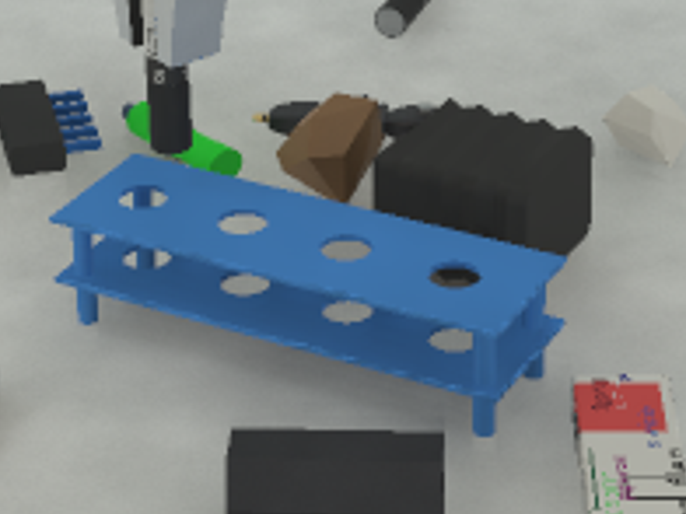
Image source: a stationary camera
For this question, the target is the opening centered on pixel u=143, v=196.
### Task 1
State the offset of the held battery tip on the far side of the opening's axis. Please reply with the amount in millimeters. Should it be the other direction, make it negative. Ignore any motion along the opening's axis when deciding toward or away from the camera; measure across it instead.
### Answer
9

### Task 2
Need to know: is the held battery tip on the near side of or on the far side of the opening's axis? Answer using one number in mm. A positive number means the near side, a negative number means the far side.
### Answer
-9

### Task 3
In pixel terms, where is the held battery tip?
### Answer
(171, 146)

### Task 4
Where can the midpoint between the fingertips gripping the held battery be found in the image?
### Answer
(169, 47)

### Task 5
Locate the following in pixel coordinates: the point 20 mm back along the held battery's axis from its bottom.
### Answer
(167, 72)

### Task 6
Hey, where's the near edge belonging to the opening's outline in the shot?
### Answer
(143, 208)

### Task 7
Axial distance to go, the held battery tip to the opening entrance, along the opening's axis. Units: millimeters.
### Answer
9 mm

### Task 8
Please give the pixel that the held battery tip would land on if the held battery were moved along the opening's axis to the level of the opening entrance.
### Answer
(173, 177)

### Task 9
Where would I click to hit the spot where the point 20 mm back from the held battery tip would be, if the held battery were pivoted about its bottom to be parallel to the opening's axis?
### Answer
(167, 72)
